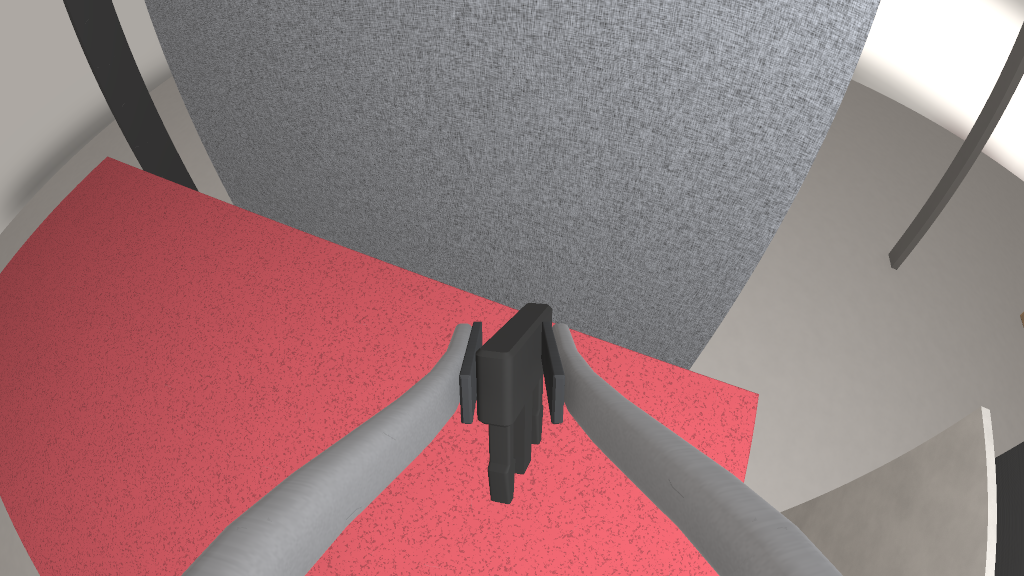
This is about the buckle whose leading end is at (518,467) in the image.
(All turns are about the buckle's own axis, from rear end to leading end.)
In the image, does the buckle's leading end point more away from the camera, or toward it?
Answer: away

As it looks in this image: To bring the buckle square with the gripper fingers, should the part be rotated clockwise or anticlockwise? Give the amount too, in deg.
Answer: anticlockwise, 17°

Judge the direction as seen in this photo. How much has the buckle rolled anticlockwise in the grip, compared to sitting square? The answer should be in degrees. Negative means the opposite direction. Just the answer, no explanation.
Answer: -17

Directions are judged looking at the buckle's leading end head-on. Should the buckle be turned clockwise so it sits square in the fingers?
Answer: yes

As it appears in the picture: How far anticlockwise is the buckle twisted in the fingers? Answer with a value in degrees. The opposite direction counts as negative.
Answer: -17
